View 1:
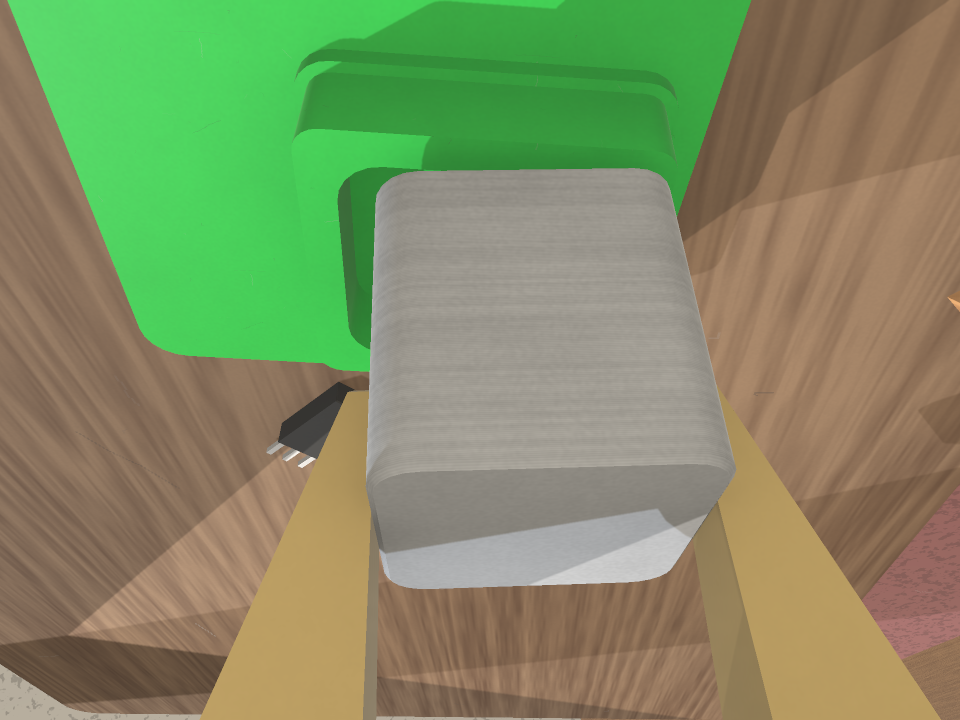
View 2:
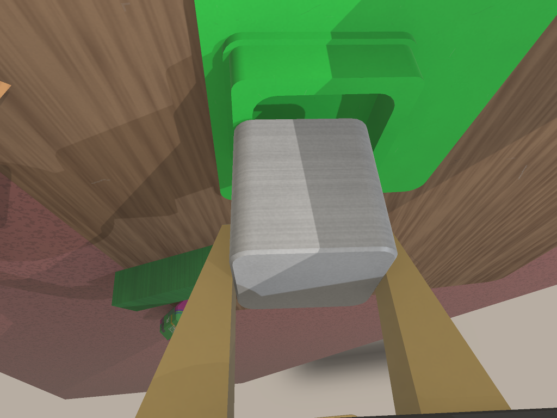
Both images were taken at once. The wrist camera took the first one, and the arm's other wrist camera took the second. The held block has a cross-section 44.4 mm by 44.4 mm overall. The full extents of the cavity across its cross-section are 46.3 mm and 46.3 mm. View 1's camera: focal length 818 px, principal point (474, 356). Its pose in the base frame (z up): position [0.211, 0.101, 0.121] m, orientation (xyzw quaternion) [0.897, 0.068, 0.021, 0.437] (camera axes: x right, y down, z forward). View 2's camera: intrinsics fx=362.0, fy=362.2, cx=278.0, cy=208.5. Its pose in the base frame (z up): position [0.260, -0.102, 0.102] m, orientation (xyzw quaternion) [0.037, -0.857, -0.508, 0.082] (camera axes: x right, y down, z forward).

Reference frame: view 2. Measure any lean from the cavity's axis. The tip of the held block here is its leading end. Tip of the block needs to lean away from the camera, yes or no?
No
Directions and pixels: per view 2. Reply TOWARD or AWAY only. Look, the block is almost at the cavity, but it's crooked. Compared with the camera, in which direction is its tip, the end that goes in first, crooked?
AWAY
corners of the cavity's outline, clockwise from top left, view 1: (334, 163), (634, 183), (583, 364), (350, 351)
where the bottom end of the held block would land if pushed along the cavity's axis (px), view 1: (516, 251)
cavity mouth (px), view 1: (475, 277)
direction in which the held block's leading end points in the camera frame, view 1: [-0.04, -0.84, 0.55]
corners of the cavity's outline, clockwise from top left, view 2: (252, 96), (401, 93), (361, 176), (251, 181)
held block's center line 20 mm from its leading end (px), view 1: (525, 364)
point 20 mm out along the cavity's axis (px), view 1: (472, 367)
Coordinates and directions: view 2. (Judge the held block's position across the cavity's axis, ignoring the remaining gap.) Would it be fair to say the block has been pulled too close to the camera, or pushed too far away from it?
pushed
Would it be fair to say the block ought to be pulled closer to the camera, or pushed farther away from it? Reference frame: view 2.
pulled
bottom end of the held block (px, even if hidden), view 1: (516, 264)
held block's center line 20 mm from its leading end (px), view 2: (301, 207)
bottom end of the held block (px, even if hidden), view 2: (297, 162)
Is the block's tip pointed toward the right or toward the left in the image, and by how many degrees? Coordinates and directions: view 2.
Toward the right, 3°
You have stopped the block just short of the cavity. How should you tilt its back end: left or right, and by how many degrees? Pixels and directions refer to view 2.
Right, 3°
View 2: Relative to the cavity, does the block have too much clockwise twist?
No.
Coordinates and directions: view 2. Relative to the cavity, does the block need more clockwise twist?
Yes.
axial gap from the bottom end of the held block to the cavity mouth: 3 mm
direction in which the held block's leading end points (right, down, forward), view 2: [-0.04, -0.84, 0.55]
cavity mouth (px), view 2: (316, 143)
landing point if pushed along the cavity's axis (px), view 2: (296, 155)
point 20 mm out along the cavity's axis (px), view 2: (325, 190)
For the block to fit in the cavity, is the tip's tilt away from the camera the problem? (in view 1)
No
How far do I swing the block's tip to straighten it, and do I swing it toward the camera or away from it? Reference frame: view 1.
5°, away from the camera
